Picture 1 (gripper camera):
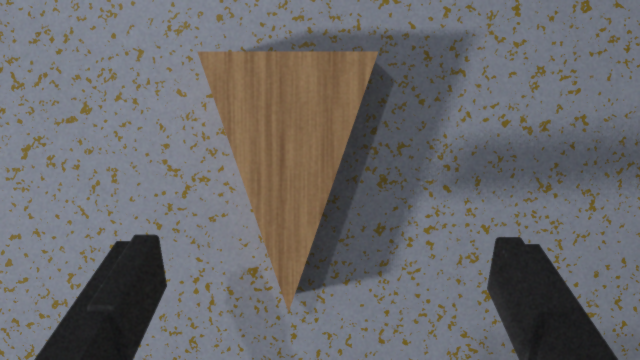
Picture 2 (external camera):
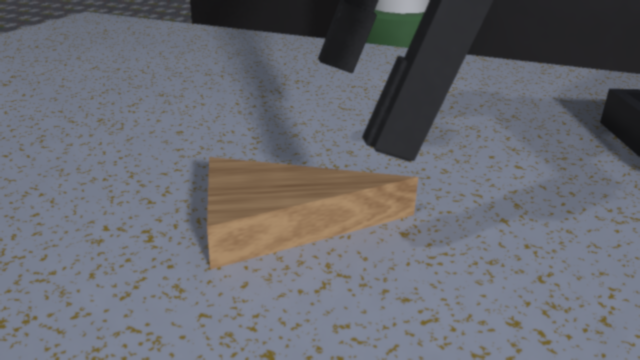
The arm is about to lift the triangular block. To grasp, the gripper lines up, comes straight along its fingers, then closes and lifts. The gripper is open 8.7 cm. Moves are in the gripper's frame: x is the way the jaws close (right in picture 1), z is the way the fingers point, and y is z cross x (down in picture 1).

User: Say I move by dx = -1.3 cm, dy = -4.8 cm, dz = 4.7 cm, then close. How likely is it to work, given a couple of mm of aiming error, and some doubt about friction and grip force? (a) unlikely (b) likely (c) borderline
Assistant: c

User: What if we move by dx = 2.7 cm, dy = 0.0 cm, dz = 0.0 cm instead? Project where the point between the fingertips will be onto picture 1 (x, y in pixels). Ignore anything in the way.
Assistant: [429, 263]

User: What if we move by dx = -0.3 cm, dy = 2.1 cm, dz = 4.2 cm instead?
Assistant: [317, 243]

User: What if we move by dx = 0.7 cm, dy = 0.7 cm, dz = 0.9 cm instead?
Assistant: [350, 264]

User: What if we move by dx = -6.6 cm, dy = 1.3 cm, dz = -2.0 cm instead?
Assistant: [56, 351]
